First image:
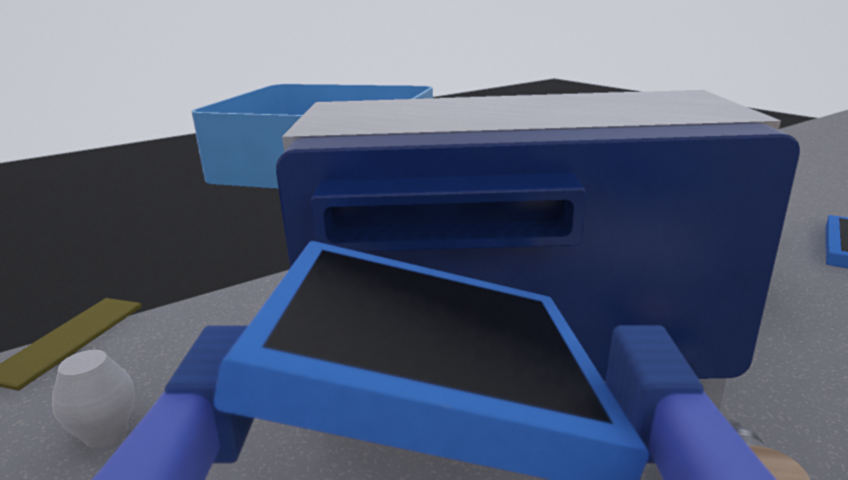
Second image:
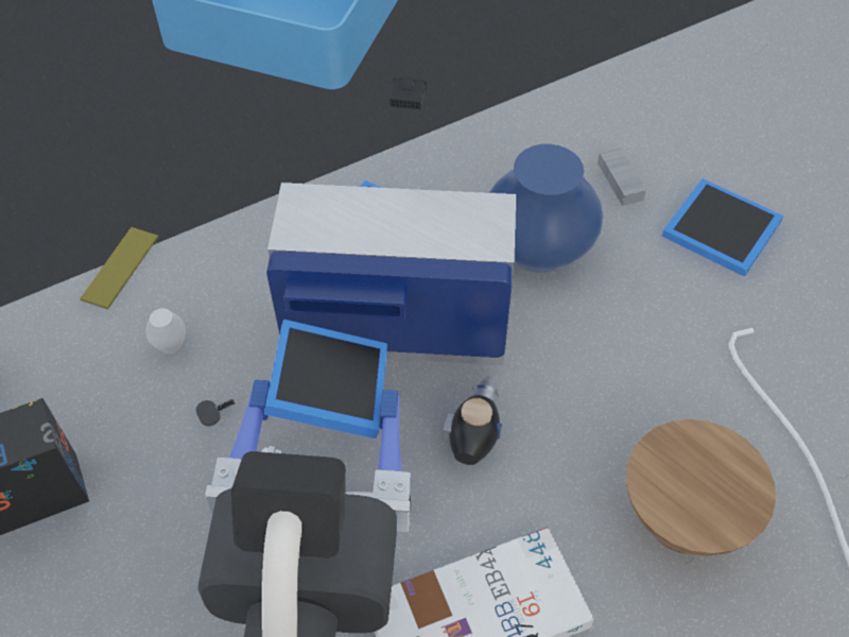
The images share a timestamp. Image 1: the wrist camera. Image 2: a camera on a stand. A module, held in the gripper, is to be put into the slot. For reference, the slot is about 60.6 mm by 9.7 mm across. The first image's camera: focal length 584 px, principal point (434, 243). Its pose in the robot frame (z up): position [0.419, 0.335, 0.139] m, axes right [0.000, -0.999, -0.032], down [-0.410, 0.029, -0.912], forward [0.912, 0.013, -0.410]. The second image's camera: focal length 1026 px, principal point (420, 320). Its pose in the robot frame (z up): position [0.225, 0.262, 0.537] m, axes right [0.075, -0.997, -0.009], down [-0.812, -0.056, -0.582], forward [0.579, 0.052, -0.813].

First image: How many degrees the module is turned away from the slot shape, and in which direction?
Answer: 16° clockwise
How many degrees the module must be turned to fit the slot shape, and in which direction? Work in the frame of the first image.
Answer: 16° counterclockwise
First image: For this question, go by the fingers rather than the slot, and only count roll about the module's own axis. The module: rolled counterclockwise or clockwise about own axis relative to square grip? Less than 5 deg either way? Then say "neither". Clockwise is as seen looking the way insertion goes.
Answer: Clockwise
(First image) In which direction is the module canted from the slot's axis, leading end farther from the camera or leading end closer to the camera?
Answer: Farther
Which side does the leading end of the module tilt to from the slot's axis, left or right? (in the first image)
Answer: Left
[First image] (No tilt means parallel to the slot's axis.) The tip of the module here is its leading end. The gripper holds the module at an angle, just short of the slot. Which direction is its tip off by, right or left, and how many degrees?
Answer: Left, 2 degrees
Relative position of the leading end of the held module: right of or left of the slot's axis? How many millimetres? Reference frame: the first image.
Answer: 4.9 mm left
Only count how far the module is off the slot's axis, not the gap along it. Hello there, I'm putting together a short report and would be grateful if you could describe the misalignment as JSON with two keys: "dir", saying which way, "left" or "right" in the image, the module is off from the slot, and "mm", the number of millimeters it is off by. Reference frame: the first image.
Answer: {"dir": "left", "mm": 4.9}
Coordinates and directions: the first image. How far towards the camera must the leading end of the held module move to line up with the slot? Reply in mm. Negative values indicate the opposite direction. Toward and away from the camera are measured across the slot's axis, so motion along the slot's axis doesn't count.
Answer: 11.3
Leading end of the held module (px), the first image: (429, 284)
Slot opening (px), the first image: (448, 221)
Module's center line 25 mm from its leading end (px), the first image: (431, 325)
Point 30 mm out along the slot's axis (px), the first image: (452, 279)
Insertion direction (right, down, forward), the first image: [0.00, -0.41, 0.91]
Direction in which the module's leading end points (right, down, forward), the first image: [-0.02, -0.25, 0.97]
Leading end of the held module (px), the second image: (334, 336)
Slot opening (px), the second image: (344, 308)
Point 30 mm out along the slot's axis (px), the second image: (338, 354)
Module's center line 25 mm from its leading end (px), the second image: (329, 369)
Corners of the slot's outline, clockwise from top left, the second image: (288, 300), (399, 306), (400, 316), (290, 310)
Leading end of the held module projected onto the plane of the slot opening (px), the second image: (337, 320)
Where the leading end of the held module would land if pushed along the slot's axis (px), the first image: (429, 264)
